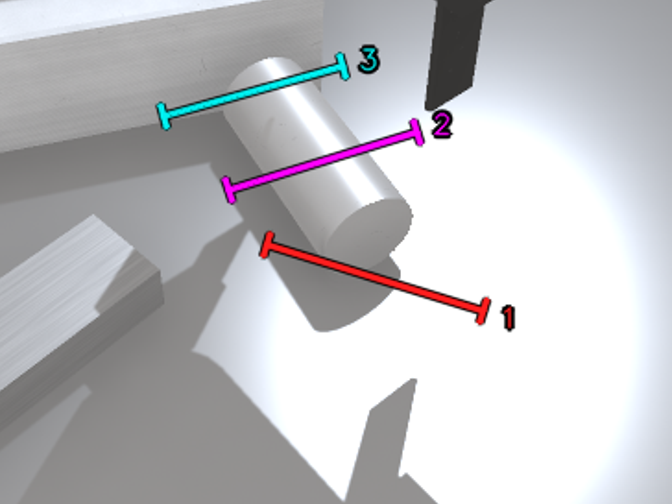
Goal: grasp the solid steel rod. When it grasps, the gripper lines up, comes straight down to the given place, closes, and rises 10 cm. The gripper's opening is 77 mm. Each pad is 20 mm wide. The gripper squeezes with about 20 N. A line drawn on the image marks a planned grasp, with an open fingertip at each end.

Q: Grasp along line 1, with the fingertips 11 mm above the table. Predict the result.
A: A finger catches its edge, and pushes it aside.
